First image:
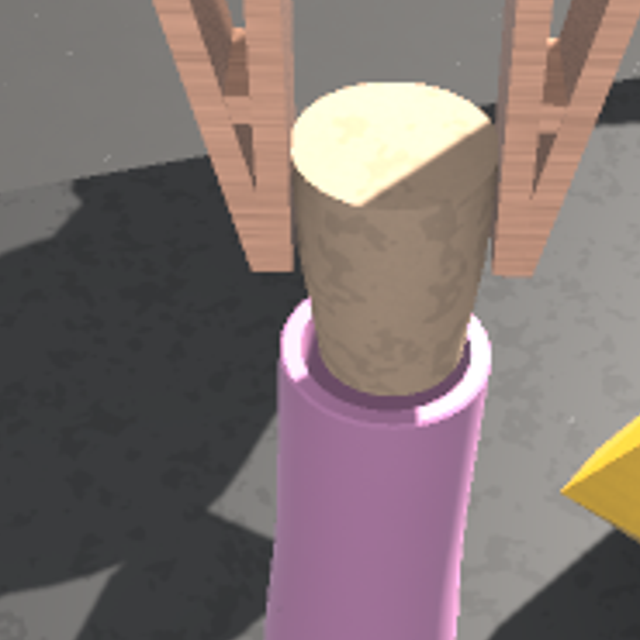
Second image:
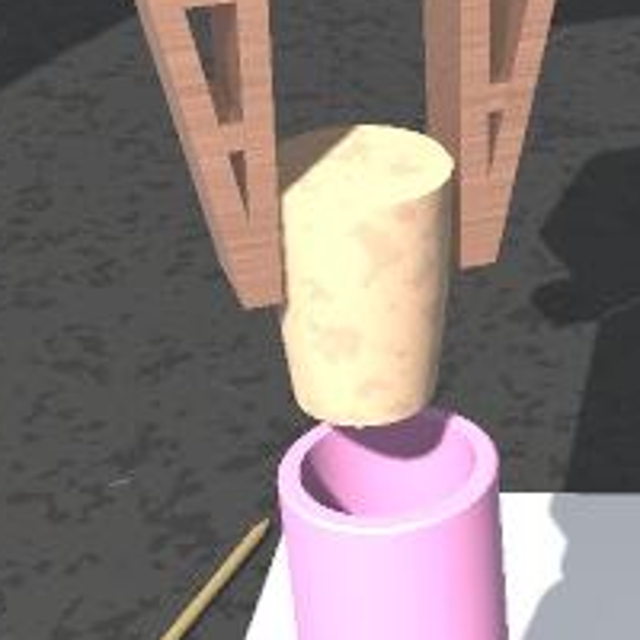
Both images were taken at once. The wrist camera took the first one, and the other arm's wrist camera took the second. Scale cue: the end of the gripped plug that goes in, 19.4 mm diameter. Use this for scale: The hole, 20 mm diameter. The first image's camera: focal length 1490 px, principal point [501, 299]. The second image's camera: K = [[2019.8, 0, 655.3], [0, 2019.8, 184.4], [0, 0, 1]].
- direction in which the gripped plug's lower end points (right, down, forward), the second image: [-0.03, 0.89, 0.45]
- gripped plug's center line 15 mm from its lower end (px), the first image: [393, 242]

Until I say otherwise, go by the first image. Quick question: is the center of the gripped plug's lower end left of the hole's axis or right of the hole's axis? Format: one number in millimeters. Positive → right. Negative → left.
+1

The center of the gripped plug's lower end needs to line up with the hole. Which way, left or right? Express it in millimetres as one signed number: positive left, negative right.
+1
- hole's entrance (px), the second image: [388, 463]

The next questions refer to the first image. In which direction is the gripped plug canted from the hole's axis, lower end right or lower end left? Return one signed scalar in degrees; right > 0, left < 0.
+2.8

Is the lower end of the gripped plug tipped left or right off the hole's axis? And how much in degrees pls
2.8° right
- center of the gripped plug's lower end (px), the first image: [391, 343]
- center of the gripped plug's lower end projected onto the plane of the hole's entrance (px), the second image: [370, 437]
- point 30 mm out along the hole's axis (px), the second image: [366, 229]

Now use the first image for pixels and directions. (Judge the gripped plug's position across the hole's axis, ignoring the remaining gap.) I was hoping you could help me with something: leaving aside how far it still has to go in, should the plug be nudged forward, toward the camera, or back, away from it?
back
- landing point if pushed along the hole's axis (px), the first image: [387, 384]
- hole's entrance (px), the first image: [386, 347]

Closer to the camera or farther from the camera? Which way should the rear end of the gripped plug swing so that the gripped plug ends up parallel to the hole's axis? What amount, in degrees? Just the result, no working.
0.4° closer

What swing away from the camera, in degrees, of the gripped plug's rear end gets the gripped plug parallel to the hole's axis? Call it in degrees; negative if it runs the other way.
-0.4
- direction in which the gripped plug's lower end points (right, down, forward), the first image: [-0.07, 0.72, 0.69]
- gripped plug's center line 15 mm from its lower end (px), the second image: [361, 272]
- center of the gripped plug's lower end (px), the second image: [365, 387]
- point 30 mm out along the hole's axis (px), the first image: [404, 146]
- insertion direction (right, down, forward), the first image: [-0.12, 0.71, 0.69]
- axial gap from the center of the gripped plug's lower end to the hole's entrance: 7 mm

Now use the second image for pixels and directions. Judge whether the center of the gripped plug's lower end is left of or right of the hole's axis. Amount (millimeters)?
2 mm left

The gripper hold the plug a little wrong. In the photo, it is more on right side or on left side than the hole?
Left side
